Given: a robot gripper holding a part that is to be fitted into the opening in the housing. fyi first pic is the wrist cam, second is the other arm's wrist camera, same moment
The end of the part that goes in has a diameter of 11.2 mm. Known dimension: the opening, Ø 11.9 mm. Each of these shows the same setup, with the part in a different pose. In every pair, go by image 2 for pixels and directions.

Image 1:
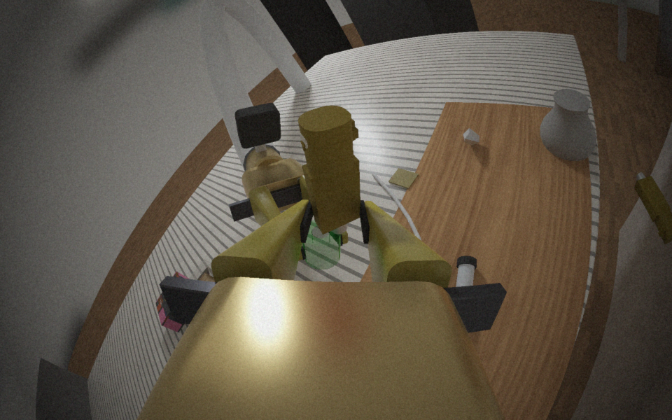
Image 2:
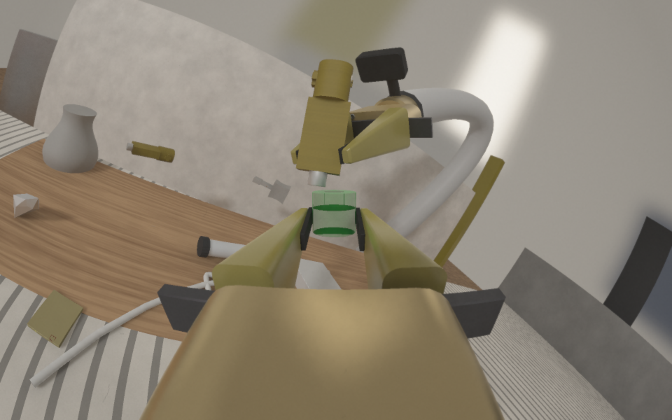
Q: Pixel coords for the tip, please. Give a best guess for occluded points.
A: [316, 185]

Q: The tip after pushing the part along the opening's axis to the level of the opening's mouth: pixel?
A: [316, 190]

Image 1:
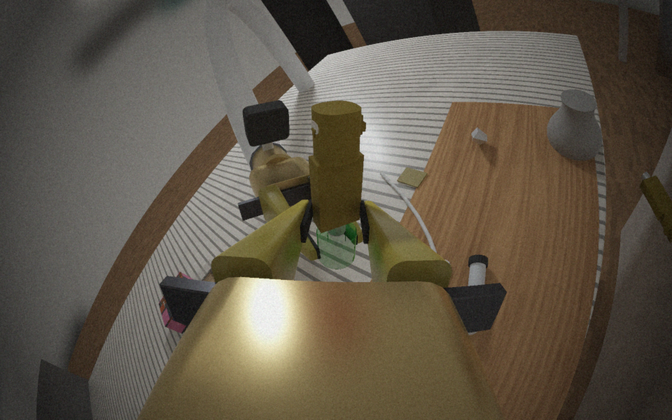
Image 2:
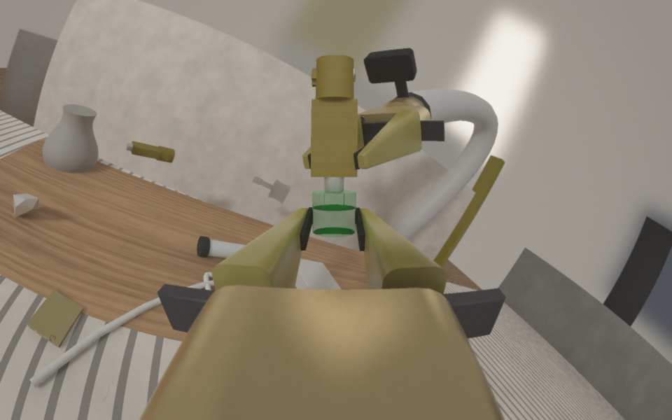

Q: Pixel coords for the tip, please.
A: [334, 191]

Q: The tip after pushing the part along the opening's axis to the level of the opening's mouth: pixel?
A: [334, 191]
